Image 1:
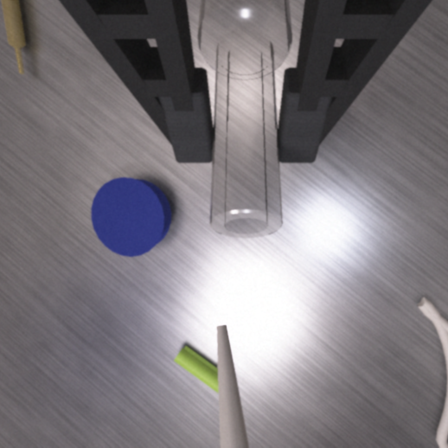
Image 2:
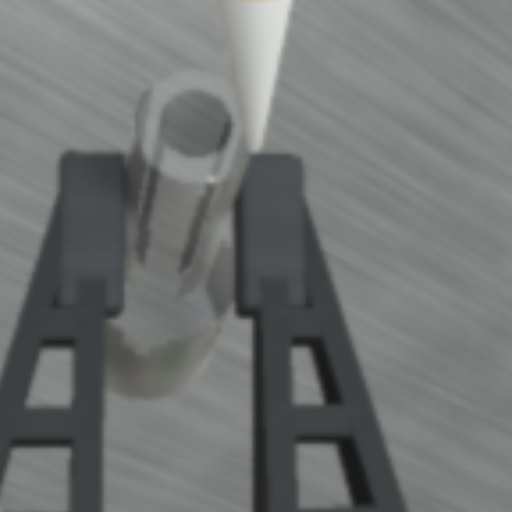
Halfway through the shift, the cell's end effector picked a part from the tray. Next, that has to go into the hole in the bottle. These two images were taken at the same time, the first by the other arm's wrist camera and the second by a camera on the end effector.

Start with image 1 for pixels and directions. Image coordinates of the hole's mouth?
(246, 226)
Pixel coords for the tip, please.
(221, 325)
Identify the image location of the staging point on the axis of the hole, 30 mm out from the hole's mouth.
(247, 403)
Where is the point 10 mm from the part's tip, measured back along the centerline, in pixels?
(230, 404)
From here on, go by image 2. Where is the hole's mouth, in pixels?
(196, 123)
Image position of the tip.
(253, 144)
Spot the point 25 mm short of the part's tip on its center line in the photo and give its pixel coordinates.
(253, 37)
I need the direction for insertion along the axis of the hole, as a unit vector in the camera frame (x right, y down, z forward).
[-0.14, 0.50, 0.85]
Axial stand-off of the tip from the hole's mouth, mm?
19.3 mm
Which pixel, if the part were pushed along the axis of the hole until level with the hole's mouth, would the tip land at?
(230, 210)
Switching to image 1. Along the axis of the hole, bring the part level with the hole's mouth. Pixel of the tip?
(224, 203)
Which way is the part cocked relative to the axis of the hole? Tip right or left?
left
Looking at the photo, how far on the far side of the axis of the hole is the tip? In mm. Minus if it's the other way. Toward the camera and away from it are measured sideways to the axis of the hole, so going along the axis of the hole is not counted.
-10.2
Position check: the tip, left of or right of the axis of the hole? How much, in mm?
left, 3.9 mm
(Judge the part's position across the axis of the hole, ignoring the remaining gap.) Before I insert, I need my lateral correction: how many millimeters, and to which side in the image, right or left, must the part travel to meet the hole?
3.9 mm, right
